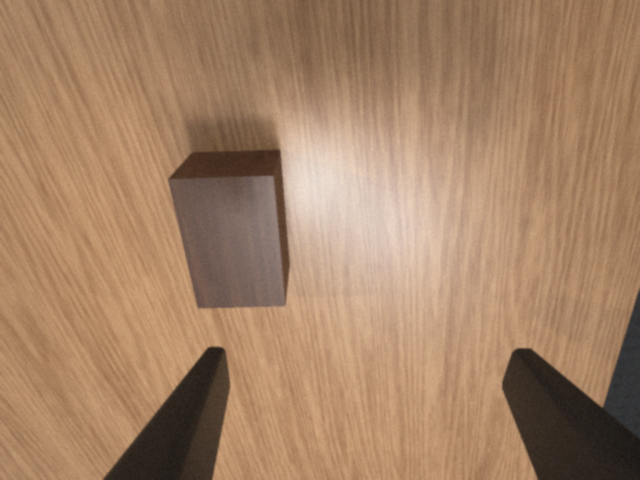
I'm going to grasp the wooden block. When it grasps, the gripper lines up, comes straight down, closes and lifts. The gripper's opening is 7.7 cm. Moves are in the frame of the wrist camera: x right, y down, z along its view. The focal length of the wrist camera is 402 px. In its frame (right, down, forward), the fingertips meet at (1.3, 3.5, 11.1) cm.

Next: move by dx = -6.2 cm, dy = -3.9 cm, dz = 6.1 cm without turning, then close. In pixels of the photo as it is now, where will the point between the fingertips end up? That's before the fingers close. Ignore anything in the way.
(206, 232)

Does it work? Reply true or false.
true

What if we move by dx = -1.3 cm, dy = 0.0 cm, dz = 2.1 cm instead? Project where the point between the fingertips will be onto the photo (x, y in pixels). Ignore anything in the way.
(322, 347)

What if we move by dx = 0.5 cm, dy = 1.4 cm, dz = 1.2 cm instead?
(378, 400)
